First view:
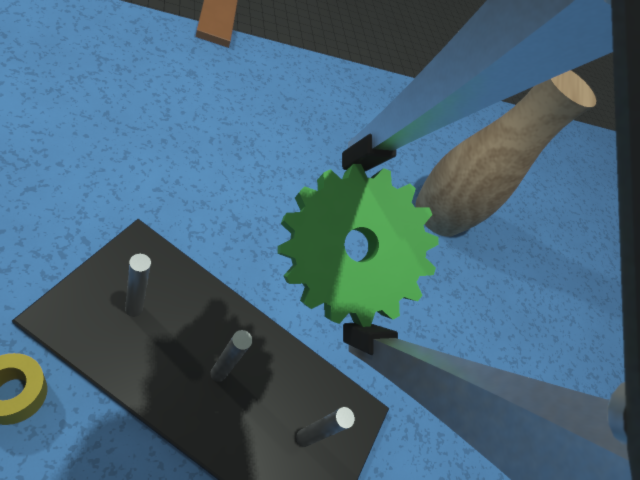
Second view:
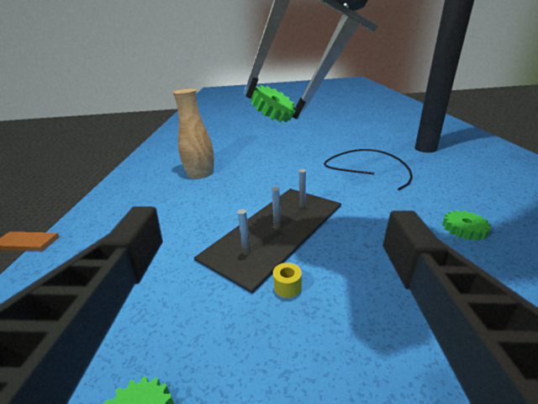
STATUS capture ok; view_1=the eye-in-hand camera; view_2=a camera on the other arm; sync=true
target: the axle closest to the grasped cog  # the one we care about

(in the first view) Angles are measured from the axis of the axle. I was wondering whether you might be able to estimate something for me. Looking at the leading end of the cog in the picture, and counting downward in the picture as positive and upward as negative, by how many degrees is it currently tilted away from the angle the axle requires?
-30°

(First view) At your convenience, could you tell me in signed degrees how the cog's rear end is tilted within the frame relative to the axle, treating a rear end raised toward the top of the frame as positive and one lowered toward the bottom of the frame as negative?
-30°

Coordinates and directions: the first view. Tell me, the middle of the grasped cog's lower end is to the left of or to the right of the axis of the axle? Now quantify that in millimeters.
14 mm right

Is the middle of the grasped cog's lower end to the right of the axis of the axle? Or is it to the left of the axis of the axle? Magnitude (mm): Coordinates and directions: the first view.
14 mm right

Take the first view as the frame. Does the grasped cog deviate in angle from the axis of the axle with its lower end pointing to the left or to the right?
right

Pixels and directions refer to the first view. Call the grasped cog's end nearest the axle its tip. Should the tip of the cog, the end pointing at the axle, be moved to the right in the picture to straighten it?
No
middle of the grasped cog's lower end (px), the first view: (352, 246)
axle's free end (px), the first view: (242, 339)
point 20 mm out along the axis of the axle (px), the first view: (253, 324)
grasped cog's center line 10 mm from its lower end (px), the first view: (360, 244)
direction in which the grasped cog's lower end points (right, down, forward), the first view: [-0.17, 0.05, 0.98]
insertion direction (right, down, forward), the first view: [-0.37, 0.51, 0.78]
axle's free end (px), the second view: (275, 188)
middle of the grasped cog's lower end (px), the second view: (271, 108)
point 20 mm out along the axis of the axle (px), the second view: (274, 173)
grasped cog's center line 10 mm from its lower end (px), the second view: (275, 100)
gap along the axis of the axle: 90 mm
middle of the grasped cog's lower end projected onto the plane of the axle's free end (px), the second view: (275, 183)
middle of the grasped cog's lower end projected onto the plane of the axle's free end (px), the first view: (271, 340)

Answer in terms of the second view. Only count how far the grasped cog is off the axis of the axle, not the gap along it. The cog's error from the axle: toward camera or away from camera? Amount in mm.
Away from camera, 14 mm.

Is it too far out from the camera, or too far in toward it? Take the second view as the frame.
Too far out from the camera, 14 mm.
